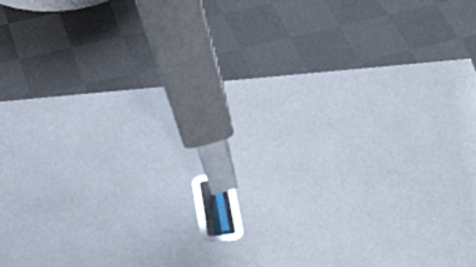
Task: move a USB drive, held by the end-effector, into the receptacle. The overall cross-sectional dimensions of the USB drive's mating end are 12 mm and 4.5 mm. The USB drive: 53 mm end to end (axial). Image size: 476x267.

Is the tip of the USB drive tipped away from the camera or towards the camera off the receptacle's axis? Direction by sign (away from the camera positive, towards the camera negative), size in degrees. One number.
-7
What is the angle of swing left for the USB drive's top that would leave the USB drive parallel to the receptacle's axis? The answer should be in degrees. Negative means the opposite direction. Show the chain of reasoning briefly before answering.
Tip at [220, 168]
30 mm back along its center line: [174, 13]
If it were straight, that would be at [228, 25]
The difference has a component of 55.2 px left
At about 7.17 px/mm, that's 55.2 / 7.17 = 7.7 mm
Its top leans asin(7.7 / 30) = 15° that way, so its tip points right
So: -15
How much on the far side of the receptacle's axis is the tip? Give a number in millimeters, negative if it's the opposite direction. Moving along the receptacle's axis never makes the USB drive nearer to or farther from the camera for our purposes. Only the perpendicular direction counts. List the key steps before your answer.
Tip at [220, 168], receptacle at [217, 207]
Gap along the axis ≈ 11.8 mm
Pushed straight in, it lands at [218, 211]
Its miss has a component of 4.7 px towards the camera
Scale that way ≈ 4.43 px/mm
Offset = 4.7 / 4.43 = 1.1 mm
So: -1.1
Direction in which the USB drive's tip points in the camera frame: [0.26, 0.58, 0.77]
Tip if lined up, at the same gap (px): [219, 163]
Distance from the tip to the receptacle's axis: 1.1 mm
